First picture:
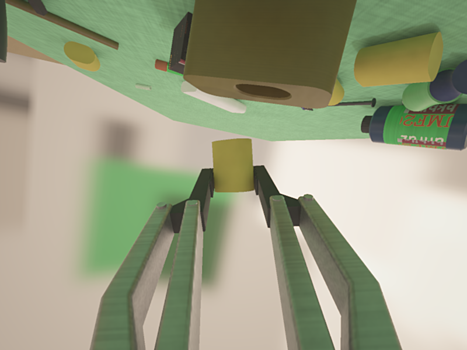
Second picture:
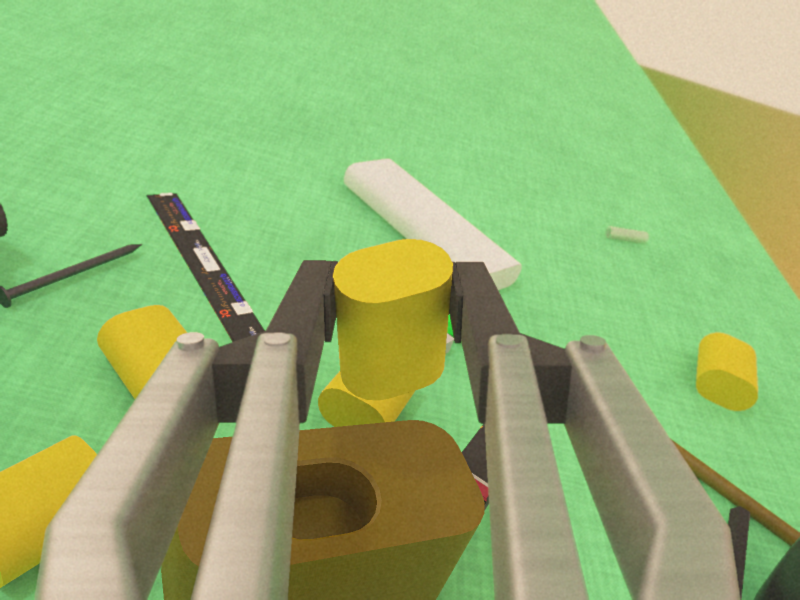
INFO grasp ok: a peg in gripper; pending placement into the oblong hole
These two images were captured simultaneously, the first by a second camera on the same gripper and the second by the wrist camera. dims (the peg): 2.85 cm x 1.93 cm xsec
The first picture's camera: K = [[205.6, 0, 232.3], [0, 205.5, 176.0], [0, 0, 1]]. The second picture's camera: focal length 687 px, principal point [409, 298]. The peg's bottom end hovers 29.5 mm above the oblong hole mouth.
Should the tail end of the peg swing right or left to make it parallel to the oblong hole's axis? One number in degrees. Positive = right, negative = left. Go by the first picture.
-14.9

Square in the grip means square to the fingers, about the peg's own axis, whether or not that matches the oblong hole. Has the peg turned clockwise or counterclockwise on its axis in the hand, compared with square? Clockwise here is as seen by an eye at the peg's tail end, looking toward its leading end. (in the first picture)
counterclockwise

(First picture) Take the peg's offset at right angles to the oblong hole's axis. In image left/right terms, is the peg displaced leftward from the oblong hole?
Yes

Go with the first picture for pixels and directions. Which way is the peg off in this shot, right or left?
It's off to the left.

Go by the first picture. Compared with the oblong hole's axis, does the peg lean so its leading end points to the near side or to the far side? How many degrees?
6.0° to the far side

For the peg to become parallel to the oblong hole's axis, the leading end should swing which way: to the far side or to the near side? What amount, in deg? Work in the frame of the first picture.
6.0° to the near side

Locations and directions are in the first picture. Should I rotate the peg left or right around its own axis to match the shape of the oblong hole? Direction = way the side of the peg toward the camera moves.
right

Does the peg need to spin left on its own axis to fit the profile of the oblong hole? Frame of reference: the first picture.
no

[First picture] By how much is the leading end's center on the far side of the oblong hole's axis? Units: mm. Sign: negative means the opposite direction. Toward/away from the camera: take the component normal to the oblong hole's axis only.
22.1

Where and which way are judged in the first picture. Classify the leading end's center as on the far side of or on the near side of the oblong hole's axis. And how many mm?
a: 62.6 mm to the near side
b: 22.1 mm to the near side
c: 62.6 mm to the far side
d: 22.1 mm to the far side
d
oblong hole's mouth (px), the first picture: [262, 92]
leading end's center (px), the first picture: [231, 141]
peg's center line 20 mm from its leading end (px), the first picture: [233, 169]
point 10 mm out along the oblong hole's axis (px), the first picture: [258, 110]
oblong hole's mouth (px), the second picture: [320, 496]
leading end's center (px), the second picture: [392, 366]
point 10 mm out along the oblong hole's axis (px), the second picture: [328, 472]
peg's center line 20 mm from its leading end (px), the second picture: [393, 313]
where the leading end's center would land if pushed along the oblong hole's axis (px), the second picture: [366, 438]
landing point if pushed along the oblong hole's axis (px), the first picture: [240, 97]

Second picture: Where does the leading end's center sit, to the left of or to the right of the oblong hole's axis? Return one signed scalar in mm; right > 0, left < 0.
6.8

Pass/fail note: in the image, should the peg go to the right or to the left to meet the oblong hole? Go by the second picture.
To the left

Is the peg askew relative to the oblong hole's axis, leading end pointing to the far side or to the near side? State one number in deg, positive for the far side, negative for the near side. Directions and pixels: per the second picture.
9.4

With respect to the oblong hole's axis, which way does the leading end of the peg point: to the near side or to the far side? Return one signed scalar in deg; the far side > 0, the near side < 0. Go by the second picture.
9.4
